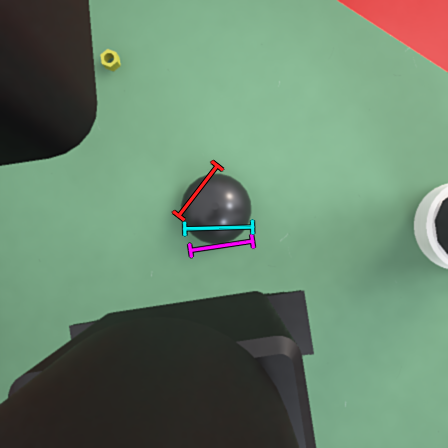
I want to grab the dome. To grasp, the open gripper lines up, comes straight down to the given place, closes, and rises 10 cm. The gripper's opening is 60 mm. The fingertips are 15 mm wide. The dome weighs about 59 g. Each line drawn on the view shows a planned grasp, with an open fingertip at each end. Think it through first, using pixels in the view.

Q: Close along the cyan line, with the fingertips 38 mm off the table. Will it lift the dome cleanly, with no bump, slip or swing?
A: Open fingertips: (184, 228) and (252, 227)
Way in: clear.
Between the pads: nothing. They close 4 mm short of it.
Answer: No
